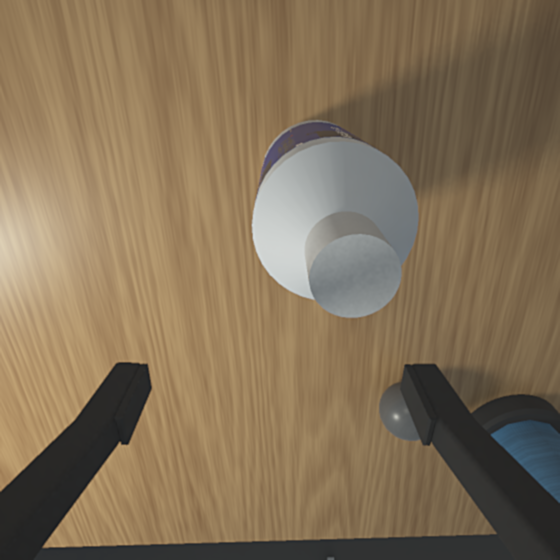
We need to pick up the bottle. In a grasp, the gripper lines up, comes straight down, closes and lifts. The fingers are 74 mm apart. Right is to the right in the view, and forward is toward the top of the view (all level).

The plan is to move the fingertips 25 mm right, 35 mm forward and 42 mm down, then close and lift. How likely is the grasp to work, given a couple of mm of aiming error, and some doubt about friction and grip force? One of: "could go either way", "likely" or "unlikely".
could go either way

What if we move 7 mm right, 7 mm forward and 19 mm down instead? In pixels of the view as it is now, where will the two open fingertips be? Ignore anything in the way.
[185, 322] and [409, 323]

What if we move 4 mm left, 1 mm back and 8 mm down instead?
[145, 360] and [381, 361]
